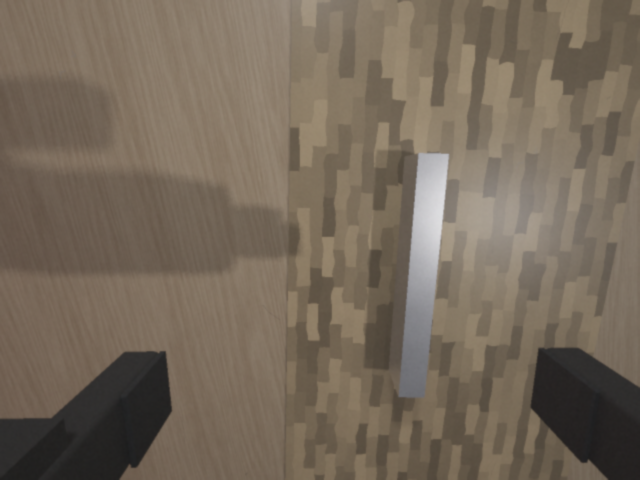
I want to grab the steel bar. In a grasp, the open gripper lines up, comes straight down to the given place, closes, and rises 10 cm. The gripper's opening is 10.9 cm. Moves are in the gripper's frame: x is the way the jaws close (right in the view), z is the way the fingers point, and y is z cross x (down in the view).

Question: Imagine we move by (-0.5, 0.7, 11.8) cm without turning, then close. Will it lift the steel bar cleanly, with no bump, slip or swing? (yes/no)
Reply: no

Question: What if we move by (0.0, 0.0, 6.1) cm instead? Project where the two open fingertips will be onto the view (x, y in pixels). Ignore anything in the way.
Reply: (226, 302) and (451, 301)

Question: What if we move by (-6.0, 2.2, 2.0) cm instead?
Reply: (38, 402) and (331, 399)

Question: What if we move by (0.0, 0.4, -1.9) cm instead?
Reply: (136, 444) and (581, 439)
